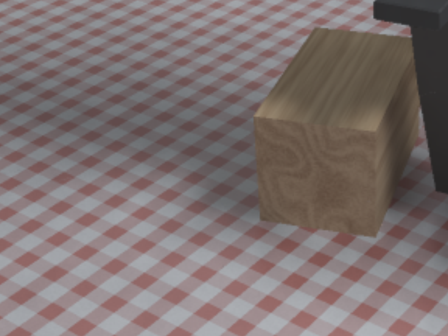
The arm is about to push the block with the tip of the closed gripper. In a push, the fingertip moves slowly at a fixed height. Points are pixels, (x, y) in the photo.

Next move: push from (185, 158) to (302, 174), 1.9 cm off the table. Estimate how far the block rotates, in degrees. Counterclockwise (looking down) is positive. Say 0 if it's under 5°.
27
